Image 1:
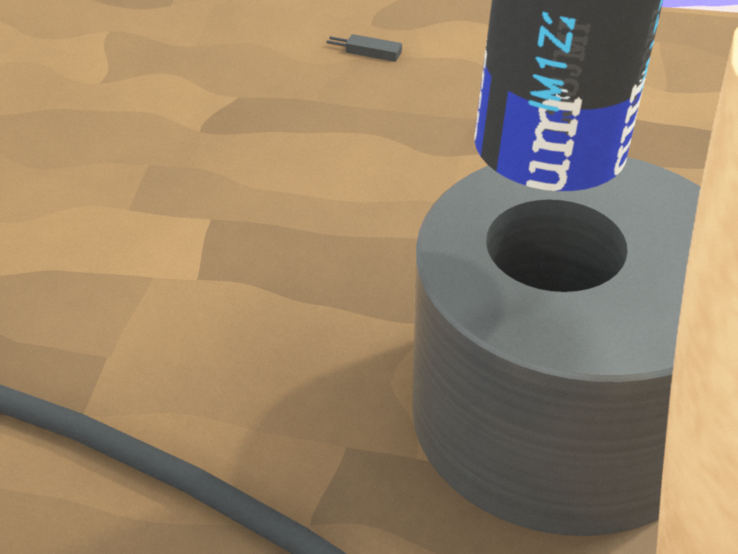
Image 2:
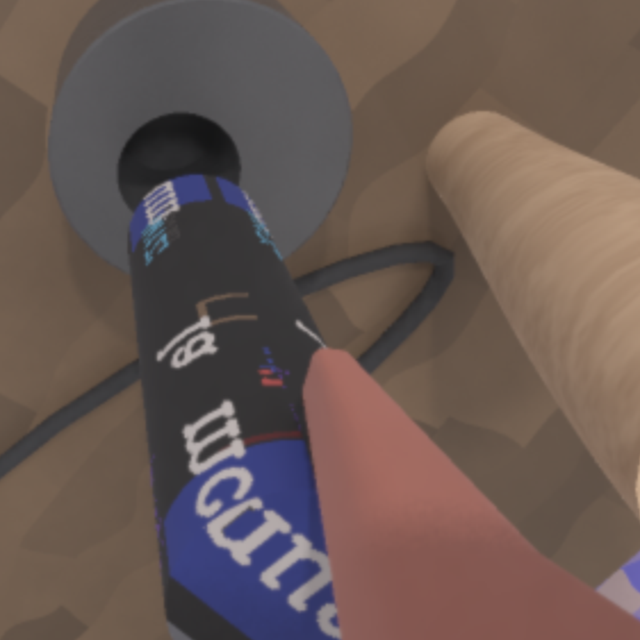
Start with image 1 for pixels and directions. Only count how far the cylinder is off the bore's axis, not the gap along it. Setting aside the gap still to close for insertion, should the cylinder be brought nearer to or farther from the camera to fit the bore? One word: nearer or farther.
farther
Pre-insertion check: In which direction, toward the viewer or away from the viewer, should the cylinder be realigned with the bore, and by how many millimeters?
Away from the viewer, 4.4 mm
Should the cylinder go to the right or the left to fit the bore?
It should go to the right.
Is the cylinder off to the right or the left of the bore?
It's off to the left.
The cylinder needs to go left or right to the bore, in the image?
Right
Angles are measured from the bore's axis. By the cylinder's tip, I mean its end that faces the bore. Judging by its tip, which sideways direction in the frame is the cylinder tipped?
Left
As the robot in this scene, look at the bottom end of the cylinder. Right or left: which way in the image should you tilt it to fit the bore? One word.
right
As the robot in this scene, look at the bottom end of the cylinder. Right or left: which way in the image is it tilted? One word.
left
